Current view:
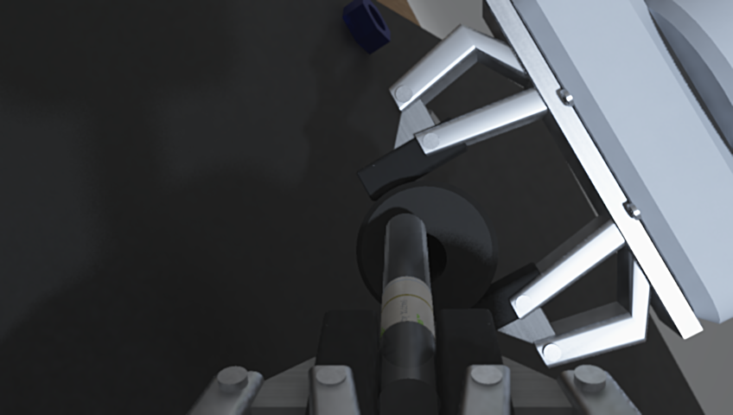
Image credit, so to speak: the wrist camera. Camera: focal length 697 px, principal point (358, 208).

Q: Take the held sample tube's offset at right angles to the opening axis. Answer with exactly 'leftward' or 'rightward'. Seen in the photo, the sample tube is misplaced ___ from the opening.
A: leftward
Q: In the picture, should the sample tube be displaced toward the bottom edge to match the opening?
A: Yes
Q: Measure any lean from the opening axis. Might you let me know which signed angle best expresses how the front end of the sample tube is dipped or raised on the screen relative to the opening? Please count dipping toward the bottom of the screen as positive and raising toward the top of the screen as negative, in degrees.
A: -21°
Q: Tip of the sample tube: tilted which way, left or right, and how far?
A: 5° to the left
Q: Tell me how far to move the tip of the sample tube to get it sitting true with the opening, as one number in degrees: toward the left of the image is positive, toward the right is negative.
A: -5°
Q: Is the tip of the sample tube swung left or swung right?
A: It's swung left.
